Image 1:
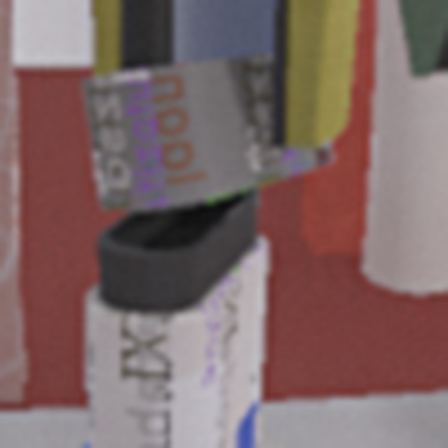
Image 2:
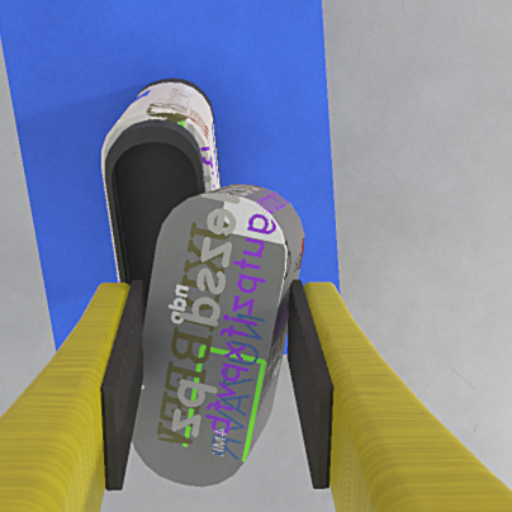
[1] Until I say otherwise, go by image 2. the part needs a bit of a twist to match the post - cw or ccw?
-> ccw
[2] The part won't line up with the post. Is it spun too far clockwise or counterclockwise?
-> It's spun 15° too far clockwise.
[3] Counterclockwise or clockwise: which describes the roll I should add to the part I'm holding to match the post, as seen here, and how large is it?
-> Counterclockwise, 15°.
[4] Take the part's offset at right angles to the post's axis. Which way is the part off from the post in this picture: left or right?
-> right
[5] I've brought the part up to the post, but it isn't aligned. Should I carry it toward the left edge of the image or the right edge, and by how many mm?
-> The left edge, 12.9 mm
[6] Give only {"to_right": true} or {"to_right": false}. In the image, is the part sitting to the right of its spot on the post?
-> {"to_right": true}
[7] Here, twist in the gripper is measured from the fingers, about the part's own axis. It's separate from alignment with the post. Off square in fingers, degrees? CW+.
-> +10°
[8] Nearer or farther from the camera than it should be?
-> farther
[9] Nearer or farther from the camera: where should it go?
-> nearer
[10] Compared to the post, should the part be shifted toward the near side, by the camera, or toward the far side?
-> Toward the near side, 8.8 mm.
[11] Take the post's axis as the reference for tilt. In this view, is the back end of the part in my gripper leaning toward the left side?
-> Yes
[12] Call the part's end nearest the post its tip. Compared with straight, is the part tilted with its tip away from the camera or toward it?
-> It's tilted with its tip away from the camera.
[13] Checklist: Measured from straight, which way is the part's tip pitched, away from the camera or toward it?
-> The tip is pitched 6° away from the camera.
